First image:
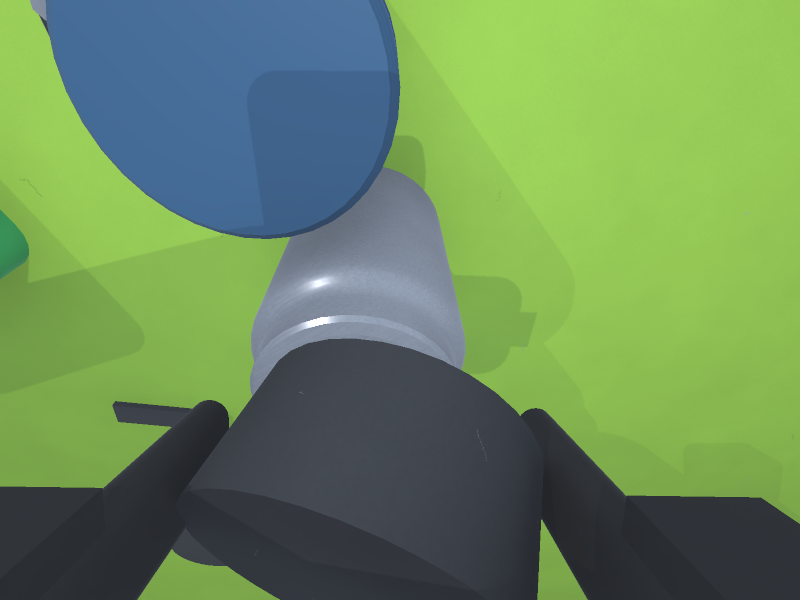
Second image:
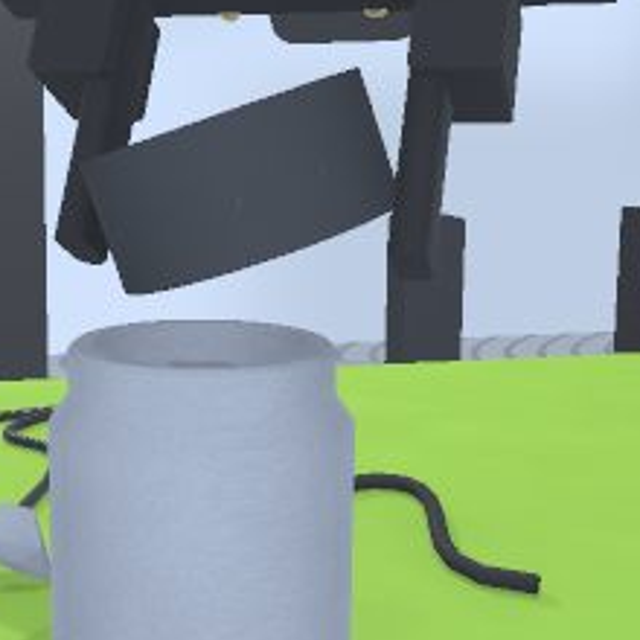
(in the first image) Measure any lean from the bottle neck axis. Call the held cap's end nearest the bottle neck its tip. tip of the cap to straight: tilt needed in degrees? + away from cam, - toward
+5°

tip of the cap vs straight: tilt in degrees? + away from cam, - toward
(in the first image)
-5°

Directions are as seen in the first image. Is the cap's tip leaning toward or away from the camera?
It's leaning toward the camera.

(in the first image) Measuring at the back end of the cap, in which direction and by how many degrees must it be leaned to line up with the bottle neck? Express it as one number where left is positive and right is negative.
-18°

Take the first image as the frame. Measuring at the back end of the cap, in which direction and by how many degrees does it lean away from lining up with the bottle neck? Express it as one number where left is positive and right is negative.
+18°

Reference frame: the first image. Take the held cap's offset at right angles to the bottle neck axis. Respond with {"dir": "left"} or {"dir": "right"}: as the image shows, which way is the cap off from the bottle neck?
{"dir": "right"}

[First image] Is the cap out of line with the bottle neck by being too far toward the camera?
Yes

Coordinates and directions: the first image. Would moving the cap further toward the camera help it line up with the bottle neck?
No

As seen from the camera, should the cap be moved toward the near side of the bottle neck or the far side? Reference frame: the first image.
far
